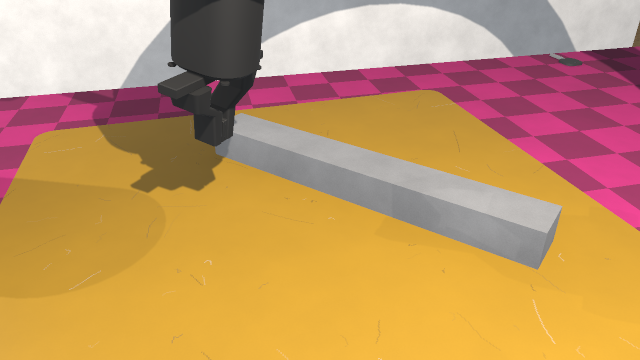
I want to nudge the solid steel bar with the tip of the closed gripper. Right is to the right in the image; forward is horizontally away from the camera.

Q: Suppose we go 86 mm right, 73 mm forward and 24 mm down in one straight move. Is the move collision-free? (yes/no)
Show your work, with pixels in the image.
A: Path of the gripper's tip: (214, 136) to (339, 124)
Height above the table: 57 mm to 33 mm
Nothing is in the way.
Answer: yes
